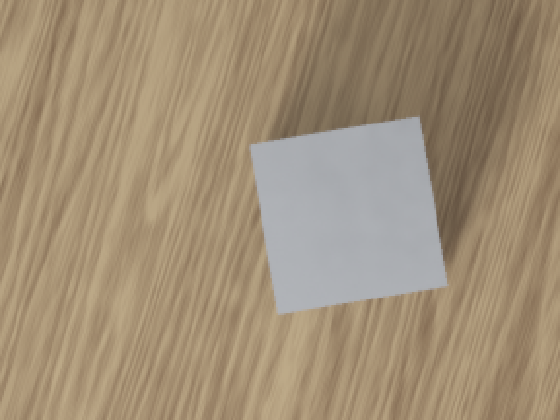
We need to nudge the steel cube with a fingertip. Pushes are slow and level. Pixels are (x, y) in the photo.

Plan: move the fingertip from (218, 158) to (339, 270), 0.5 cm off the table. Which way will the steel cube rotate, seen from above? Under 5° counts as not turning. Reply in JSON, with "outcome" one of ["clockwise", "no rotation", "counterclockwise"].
{"outcome": "counterclockwise"}
